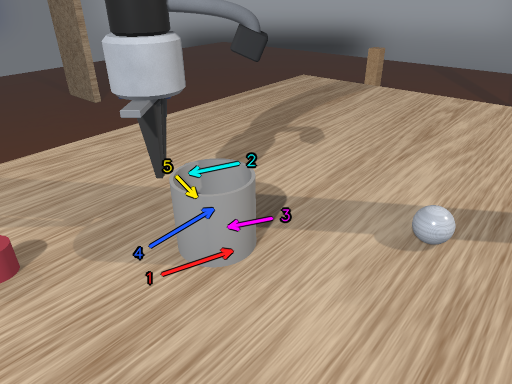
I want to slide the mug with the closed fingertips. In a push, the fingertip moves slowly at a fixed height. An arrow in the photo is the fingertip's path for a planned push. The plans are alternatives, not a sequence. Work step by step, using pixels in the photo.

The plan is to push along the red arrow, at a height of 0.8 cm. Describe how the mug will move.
Center of mass: [213, 213]
Path: [162, 274] to [231, 251]
Looking along the push, its line passes 3.6 cm right of the center of mass.
Pushing on the right turns it counterclockwise.
Answer: It slides, and turns counterclockwise by about 45° (seen from above).

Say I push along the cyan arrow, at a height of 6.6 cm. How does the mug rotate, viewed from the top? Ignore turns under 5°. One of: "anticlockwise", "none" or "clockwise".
Center of mass: [213, 213]
Path: [238, 163] to [190, 173]
Looking along the push, its line passes 3.2 cm right of the center of mass.
Pushing on the right turns it counterclockwise.
Answer: anticlockwise
